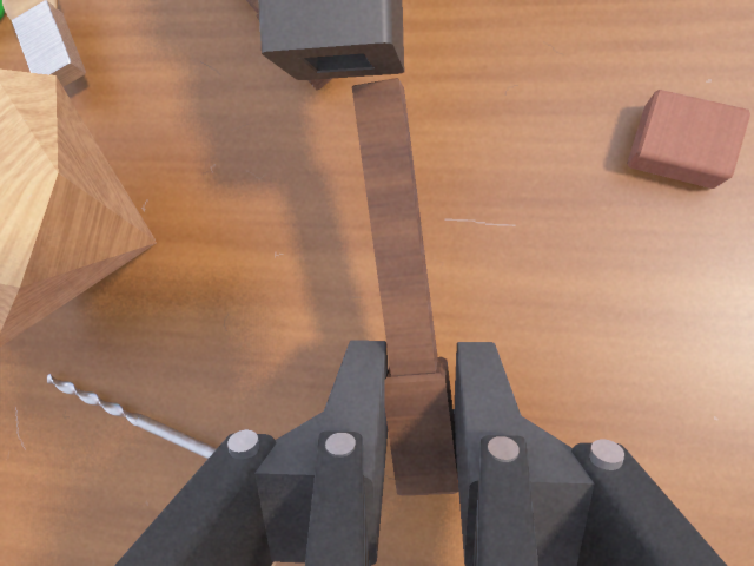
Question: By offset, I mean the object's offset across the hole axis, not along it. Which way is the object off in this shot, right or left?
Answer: It's off to the right.

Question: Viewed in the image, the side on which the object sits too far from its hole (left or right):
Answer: Right

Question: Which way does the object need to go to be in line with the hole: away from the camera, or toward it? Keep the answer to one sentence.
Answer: It needs to go toward the camera.

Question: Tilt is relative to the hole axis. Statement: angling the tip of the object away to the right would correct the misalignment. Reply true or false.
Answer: true

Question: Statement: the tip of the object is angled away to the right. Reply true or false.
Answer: false
